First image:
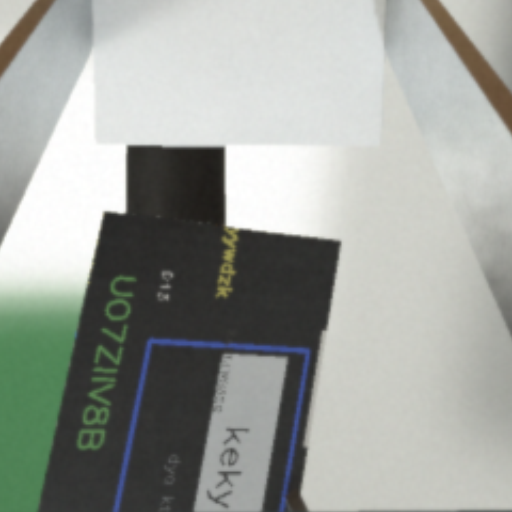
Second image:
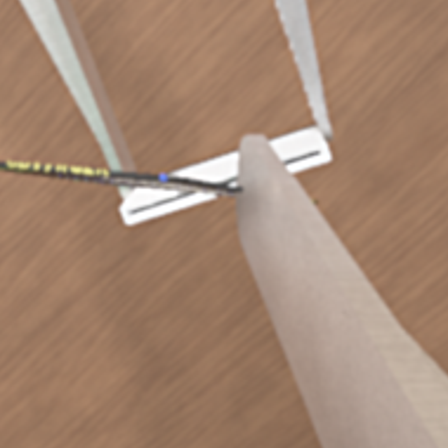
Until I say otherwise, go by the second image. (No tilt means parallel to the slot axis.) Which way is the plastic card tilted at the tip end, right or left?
Right
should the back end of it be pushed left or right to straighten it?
right
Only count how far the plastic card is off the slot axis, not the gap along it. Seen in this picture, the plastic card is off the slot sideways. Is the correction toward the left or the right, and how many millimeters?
Toward the right, 2.2 mm
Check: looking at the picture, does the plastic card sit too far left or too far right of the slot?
Too far left
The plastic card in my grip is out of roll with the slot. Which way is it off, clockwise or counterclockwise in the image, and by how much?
Clockwise, by 21.8°.
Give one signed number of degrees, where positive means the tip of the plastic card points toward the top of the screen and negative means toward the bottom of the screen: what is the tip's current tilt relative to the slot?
-12.9
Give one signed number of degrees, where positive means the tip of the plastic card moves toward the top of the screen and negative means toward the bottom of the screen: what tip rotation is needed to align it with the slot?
12.9
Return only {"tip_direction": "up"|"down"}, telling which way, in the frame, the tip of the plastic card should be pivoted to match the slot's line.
{"tip_direction": "up"}
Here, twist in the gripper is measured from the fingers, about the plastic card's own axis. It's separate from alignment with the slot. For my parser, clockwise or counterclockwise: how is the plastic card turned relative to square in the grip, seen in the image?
clockwise
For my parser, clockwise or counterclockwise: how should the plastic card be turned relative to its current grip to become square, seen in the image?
counterclockwise
